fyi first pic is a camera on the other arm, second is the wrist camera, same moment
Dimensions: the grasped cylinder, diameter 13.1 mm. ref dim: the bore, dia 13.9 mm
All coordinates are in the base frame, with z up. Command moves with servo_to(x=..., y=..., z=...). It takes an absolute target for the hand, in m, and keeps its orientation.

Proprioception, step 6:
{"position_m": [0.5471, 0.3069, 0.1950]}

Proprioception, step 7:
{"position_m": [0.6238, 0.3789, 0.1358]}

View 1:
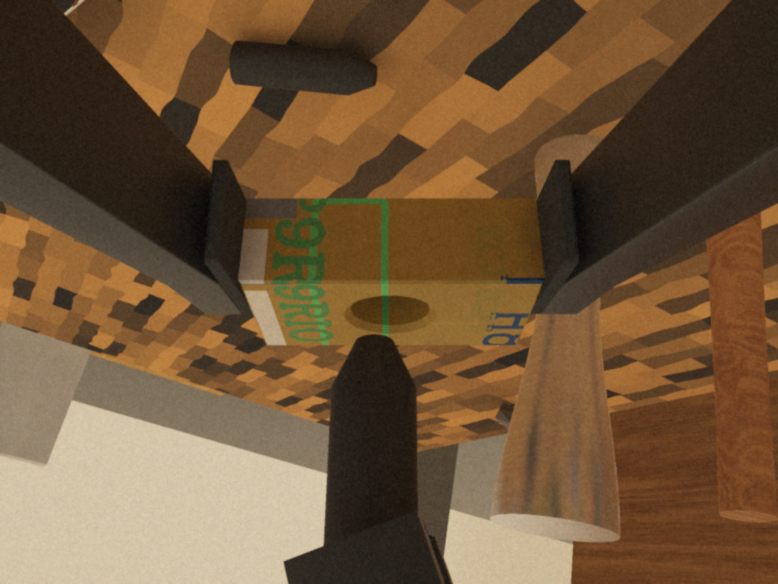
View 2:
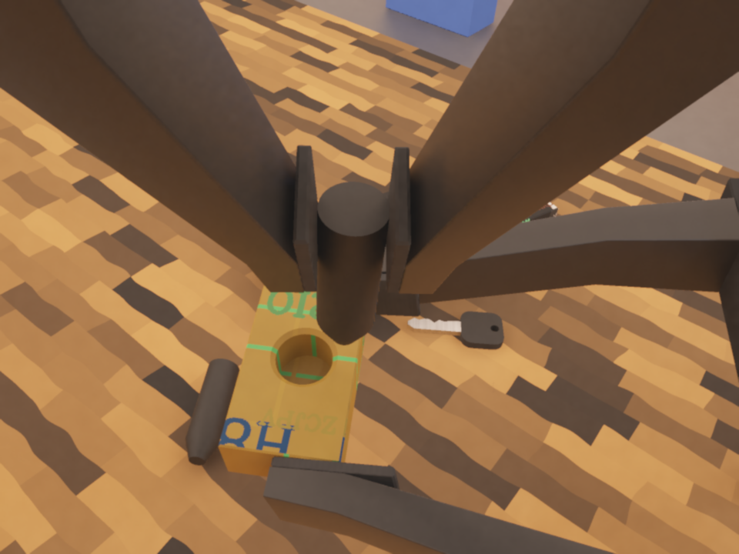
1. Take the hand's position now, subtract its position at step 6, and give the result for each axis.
[0.0767, 0.0720, -0.0592]
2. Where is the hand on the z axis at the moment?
0.1358 m
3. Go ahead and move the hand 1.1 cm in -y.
servo_to(x=0.6238, y=0.3679, z=0.1358)
